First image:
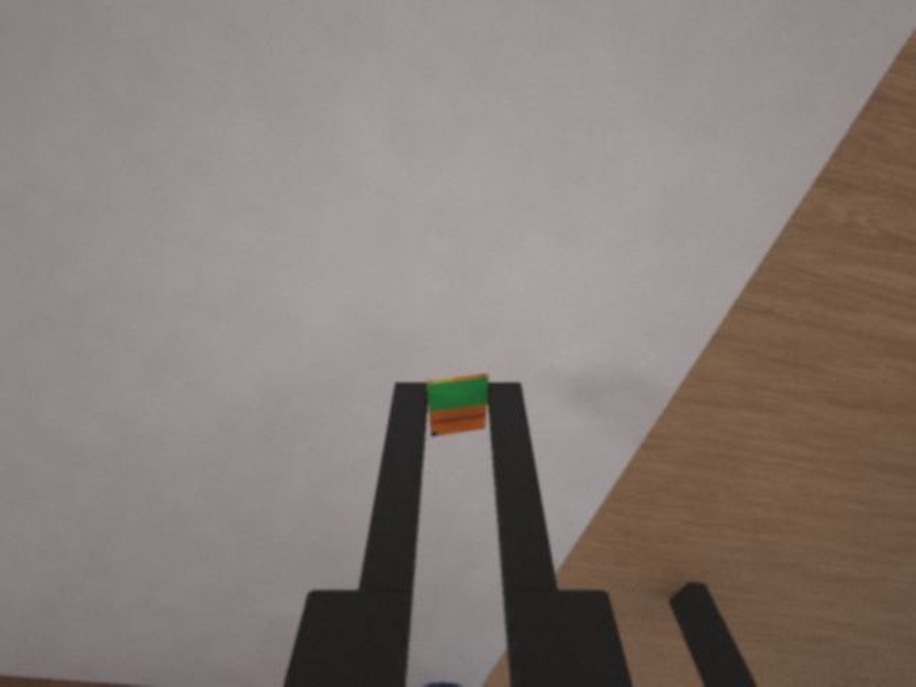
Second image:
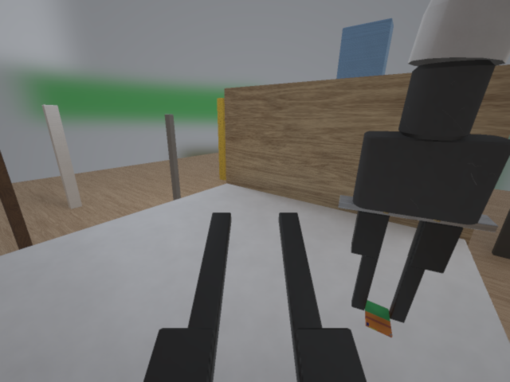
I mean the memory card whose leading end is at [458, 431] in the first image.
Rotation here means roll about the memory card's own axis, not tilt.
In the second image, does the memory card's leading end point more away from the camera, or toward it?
Toward

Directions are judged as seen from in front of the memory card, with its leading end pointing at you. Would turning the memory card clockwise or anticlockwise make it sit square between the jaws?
Anticlockwise

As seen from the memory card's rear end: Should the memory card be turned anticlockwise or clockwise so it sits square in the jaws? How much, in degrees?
Clockwise, 10°

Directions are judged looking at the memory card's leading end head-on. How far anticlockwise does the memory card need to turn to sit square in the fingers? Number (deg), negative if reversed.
10

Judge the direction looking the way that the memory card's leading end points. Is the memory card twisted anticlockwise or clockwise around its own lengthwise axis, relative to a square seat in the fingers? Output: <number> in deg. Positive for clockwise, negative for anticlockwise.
-10
